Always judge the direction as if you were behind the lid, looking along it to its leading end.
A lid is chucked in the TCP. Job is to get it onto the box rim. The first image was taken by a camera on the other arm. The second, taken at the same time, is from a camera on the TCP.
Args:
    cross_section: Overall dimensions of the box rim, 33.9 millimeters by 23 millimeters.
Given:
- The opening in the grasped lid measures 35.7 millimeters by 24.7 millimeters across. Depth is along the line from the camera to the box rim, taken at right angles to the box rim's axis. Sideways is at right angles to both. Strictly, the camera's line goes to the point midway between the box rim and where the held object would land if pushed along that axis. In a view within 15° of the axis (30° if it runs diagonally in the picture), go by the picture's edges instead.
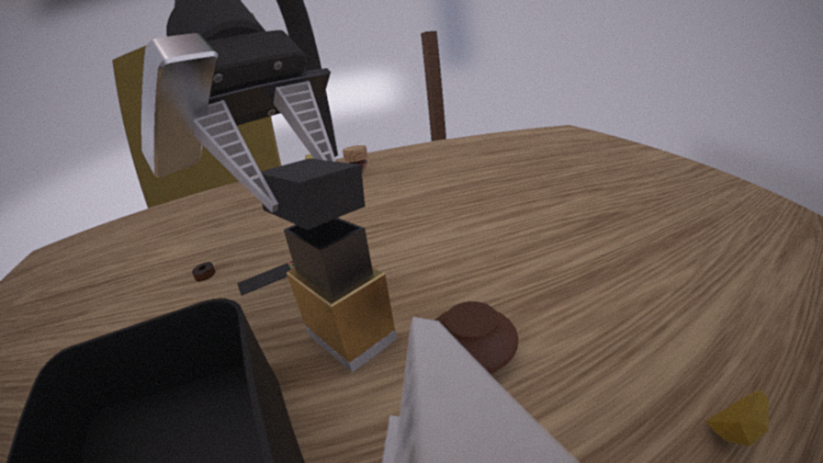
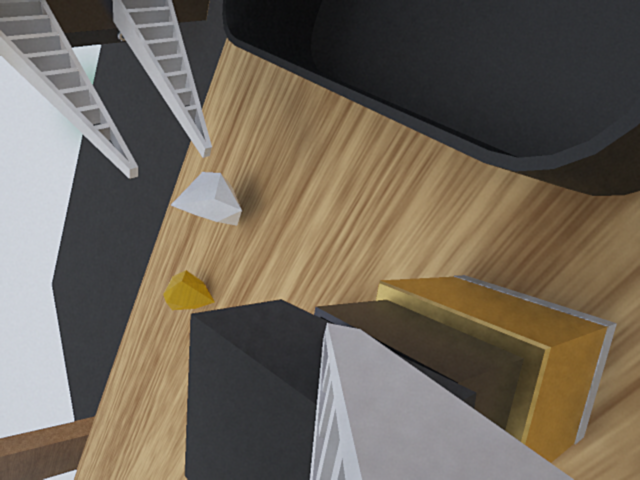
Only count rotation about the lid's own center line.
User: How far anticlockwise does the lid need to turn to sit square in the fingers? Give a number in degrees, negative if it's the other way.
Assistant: -5
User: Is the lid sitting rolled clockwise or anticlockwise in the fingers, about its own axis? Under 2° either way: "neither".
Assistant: anticlockwise
